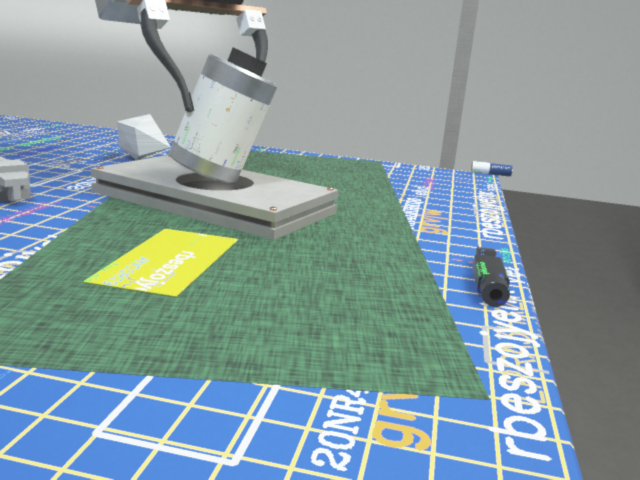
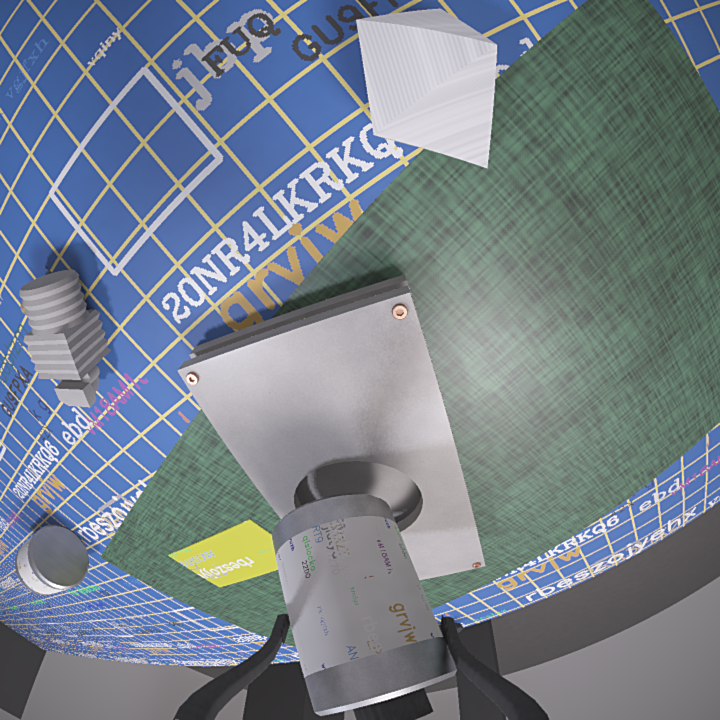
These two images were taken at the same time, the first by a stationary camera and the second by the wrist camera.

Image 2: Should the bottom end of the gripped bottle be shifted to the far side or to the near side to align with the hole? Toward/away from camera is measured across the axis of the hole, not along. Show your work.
Image 2: leading end at (331, 524), hole at (358, 506)
Image 1: leading end at (202, 168), hole at (215, 181)
Let g be the gap along the axis, d the offset away from image 2's camera, and s the offset to the right in image 2
s ≈ -12.9 mm
In image 2 it looks 10.1 mm out along the axis: 0.78 g + 0.62 d + 0.02 s = 10.1
In image 1 it looks 10.1 mm out along the axis: 0.97 g - 0.2 d + 0.11 s = 10.1
Solving: g = 12.2 mm, d = 1.4 mm
So: near side
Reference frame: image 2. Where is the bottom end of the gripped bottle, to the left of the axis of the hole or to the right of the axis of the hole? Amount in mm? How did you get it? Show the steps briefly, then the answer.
Leading end at (331, 524), hole at (358, 506)
Gap along the axis ≈ 12.1 mm
Pushed straight in, it lands at (333, 506)
Its miss has a component of 24.9 px left
Scale that way ≈ 1.92 px/mm
Offset = 24.9 / 1.92 = 13.0 mm
So: 13.0 mm left
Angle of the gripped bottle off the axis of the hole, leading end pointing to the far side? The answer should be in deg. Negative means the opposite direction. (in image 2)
-9
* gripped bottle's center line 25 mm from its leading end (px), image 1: (213, 141)
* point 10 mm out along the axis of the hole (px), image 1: (215, 169)
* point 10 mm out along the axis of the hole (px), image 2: (357, 521)
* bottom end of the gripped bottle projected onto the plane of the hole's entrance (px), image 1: (202, 182)
